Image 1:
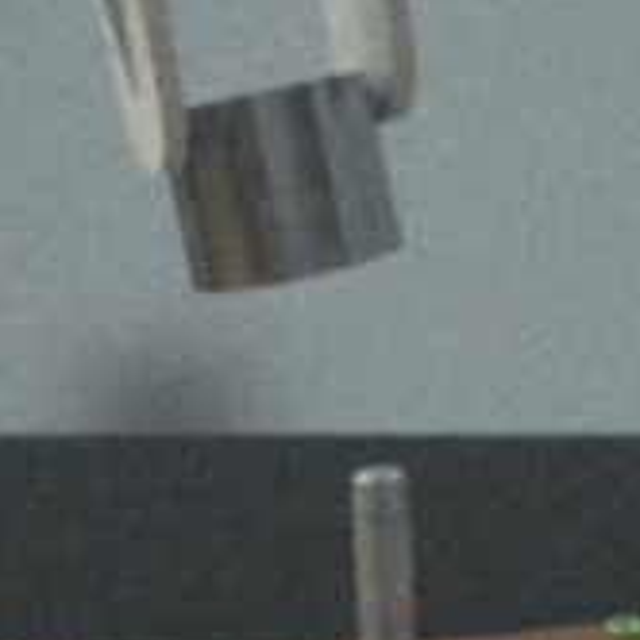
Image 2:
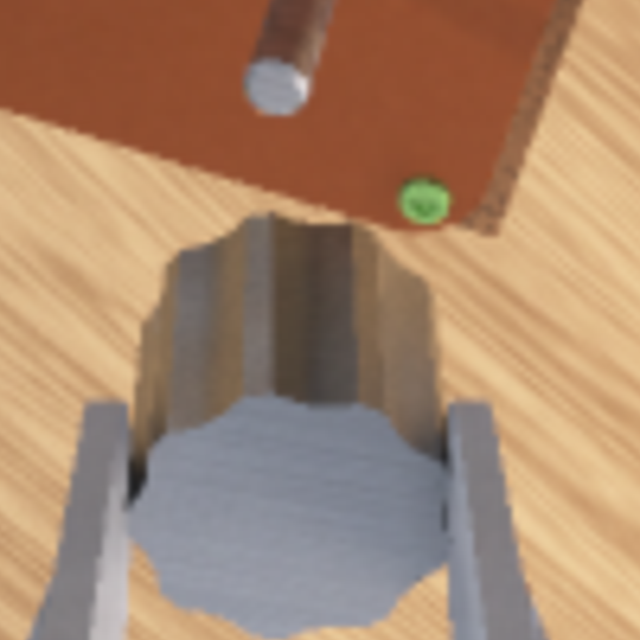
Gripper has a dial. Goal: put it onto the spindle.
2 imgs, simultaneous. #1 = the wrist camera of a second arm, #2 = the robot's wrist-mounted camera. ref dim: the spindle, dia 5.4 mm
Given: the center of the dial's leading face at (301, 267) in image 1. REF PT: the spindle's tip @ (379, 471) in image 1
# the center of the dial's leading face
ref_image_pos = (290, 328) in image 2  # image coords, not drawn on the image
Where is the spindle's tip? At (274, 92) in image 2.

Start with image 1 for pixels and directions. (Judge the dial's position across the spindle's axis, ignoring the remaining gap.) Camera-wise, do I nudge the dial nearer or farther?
nearer

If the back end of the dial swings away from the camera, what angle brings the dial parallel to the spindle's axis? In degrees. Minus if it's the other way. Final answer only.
4

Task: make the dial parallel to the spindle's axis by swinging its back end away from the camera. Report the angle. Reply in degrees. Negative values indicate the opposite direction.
4

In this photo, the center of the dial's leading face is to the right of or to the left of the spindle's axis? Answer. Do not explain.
left
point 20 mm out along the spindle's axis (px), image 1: (368, 266)
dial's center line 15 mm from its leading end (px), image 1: (269, 123)
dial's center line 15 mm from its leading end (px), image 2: (291, 484)
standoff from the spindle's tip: 2.01 cm
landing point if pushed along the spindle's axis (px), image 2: (334, 159)
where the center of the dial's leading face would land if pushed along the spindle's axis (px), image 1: (311, 468)

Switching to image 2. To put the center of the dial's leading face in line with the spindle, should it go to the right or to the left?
left

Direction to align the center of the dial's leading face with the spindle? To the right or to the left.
left
